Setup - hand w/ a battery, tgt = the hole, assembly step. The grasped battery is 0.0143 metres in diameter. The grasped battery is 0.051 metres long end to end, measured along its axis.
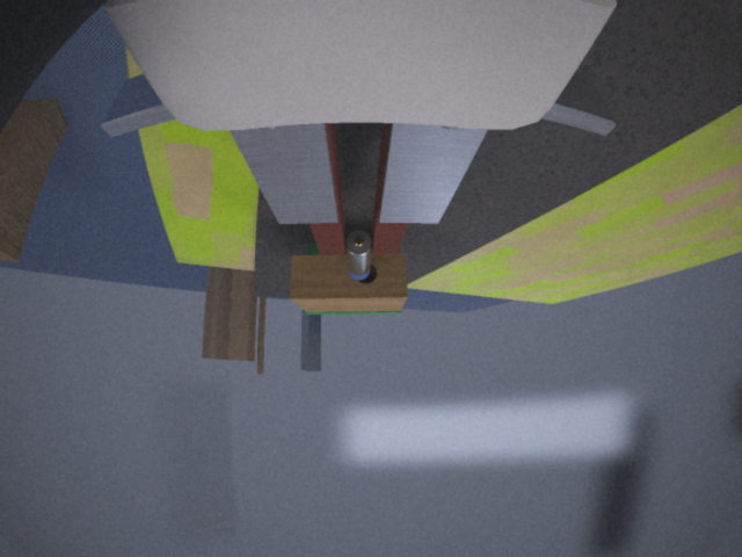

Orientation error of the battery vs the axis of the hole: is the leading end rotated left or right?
left

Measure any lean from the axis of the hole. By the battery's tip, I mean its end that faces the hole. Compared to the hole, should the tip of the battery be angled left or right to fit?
Right.

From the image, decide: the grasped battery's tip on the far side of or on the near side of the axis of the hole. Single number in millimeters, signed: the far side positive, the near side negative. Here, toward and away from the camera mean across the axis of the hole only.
2.0

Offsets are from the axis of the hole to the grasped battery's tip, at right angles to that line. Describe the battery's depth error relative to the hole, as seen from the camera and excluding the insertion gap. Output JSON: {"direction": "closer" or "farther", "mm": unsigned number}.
{"direction": "farther", "mm": 2.0}

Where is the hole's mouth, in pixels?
(366, 272)

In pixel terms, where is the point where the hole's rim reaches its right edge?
(377, 271)

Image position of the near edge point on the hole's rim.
(367, 283)

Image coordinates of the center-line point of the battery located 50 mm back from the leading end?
(358, 241)

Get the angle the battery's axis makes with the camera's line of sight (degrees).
17 degrees

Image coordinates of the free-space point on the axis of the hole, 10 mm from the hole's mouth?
(365, 268)

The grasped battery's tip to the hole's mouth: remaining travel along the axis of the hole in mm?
Can't tell exactly at this size: probably 0 to 22 mm. A closer look would help.

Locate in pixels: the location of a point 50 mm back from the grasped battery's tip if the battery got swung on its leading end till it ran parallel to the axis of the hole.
(354, 241)

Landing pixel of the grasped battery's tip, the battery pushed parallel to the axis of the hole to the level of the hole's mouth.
(359, 270)
